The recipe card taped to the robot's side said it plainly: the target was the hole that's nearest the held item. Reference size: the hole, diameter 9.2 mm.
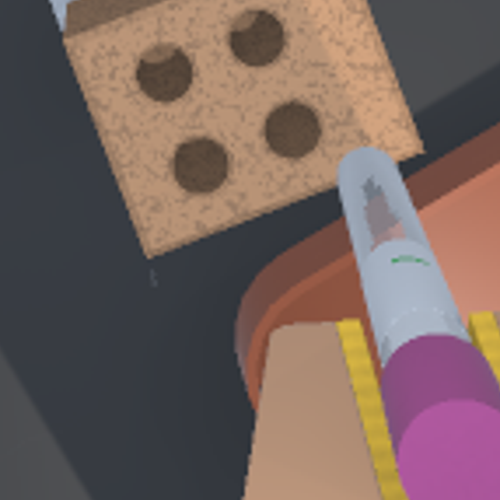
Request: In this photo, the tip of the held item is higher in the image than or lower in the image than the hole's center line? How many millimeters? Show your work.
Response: Tip at (367, 175), hole at (293, 131)
Gap along the axis ≈ 40.1 mm
Pushed straight in, it lands at (321, 116)
Its miss has a component of 15.1 px up in the image
Scale that way ≈ 6.21 px/mm
Offset = 15.1 / 6.21 = 2.4 mm
=> 2.4 mm higher
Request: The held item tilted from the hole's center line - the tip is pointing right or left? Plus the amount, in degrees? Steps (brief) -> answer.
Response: Tip at (367, 175)
50 mm back along its center line: (407, 296)
If it were straight, that would be at (457, 292)
The difference has a component of 49.7 px left
At about 9.84 px/mm, that's 49.7 / 9.84 = 5.1 mm
Its rear end leans asin(5.1 / 50) = 6° that way, so its tip points right
=> 6° right
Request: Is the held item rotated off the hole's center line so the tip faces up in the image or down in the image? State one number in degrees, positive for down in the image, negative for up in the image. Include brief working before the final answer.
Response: Tip at (367, 175)
50 mm back along its center line: (407, 296)
If it were straight, that would be at (457, 292)
The difference has a component of 4.5 px down in the image
At about 9.85 px/mm, that's 4.5 / 9.85 = 0.5 mm
Its rear end leans asin(0.5 / 50) = 1° that way, so its tip points up in the image
=> -1
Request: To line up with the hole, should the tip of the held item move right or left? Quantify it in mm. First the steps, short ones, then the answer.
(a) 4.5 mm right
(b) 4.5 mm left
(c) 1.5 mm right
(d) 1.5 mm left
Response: Tip at (367, 175), hole at (293, 131)
Gap along the axis ≈ 40.1 mm
Pushed straight in, it lands at (321, 116)
Its miss has a component of 28.2 px right
Scale that way ≈ 6.21 px/mm
Offset = 28.2 / 6.21 = 4.5 mm
=> b
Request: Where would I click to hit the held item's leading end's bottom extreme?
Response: (367, 203)
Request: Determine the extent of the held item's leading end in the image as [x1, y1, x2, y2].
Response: [339, 148, 395, 203]
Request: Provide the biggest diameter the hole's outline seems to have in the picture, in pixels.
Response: 57
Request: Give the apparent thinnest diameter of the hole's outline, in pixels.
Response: 56
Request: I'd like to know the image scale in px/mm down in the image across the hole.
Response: 6.2
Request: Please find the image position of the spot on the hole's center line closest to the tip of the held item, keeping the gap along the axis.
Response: (333, 193)
